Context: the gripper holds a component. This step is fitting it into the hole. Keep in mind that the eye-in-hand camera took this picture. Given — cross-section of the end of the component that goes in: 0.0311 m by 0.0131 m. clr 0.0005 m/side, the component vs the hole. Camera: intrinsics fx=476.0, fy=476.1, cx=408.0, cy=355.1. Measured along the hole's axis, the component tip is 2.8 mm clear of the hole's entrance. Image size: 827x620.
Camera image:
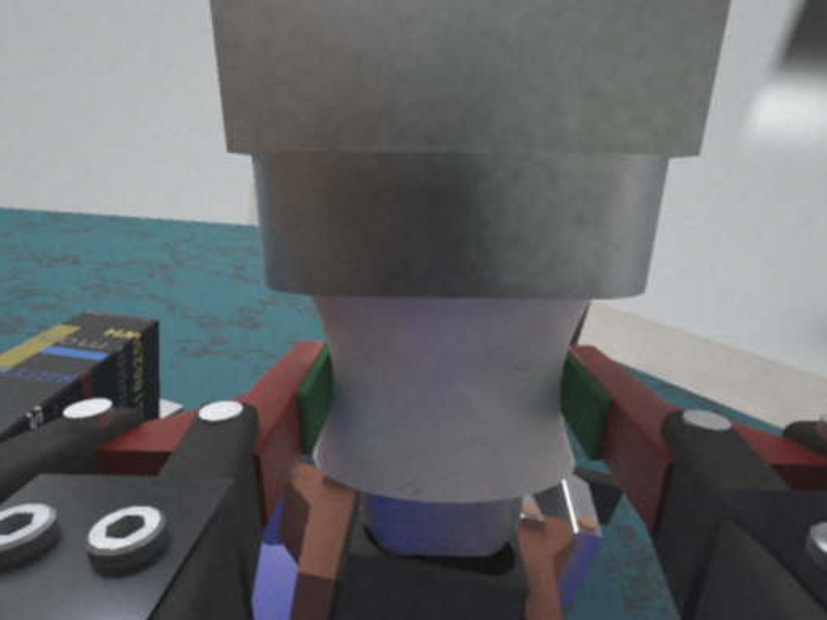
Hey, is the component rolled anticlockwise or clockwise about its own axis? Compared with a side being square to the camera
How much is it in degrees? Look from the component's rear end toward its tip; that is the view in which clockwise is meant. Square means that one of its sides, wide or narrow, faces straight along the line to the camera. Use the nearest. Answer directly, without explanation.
Anticlockwise, 4 degrees
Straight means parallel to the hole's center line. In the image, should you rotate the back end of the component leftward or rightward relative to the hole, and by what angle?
Rightward, 12°
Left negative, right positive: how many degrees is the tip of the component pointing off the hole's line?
12°
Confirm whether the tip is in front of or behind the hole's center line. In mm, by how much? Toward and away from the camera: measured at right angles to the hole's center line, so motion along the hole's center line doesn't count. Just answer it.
In front, 2.3 mm
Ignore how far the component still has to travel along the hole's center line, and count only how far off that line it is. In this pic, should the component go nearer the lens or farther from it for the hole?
Farther
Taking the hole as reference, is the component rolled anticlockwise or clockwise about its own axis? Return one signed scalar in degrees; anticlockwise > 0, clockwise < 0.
1
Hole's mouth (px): (440, 539)
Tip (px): (439, 535)
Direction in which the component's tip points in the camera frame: [-0.01, 0.94, 0.35]
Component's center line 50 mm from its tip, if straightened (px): (511, 297)
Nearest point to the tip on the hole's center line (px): (443, 528)
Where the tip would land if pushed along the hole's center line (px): (436, 546)
